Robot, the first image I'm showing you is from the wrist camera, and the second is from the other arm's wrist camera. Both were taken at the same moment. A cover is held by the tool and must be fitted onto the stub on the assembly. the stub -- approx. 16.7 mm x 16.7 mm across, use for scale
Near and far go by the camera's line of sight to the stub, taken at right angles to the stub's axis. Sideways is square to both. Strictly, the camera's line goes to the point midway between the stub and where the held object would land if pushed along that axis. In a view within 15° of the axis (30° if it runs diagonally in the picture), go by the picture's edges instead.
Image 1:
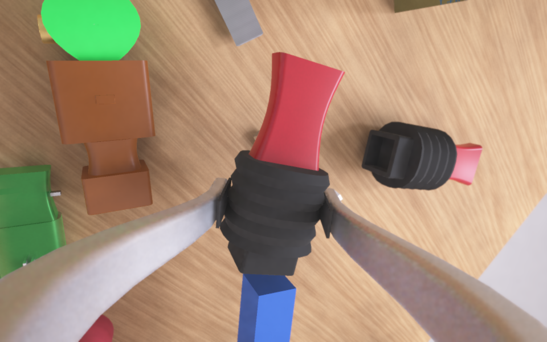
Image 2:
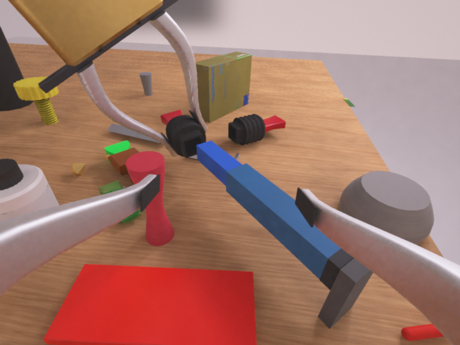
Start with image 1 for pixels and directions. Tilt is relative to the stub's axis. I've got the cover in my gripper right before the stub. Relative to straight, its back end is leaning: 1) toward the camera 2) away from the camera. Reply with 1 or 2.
2
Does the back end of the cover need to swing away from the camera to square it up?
No
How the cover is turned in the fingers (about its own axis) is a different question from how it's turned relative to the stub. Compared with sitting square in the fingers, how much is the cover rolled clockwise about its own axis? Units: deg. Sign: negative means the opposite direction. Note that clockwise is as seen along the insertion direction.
-20.1
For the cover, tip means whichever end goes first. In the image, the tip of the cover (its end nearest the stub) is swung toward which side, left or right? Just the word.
left
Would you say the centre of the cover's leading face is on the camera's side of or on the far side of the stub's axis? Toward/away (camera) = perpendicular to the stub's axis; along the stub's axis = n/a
camera's side
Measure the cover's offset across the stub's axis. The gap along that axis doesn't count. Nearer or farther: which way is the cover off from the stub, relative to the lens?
Nearer
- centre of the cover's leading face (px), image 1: (259, 260)
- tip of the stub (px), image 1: (269, 280)
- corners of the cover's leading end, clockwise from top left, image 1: (226, 246), (275, 250), (294, 276), (239, 274)
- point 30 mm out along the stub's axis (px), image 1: (276, 213)
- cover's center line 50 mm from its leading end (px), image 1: (289, 138)
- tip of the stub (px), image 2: (204, 150)
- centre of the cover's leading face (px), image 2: (193, 146)
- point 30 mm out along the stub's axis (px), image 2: (189, 137)
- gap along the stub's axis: 11 mm
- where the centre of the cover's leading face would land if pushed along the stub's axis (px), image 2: (198, 150)
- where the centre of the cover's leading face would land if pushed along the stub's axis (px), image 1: (257, 284)
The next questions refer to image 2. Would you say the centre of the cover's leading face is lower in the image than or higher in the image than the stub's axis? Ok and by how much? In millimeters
lower, 4 mm
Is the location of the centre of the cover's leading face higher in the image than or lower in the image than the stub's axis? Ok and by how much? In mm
lower, 4 mm
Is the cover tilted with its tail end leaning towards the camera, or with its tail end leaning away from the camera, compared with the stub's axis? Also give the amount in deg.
away, 5.5 degrees
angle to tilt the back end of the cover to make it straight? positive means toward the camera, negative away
+5.5°
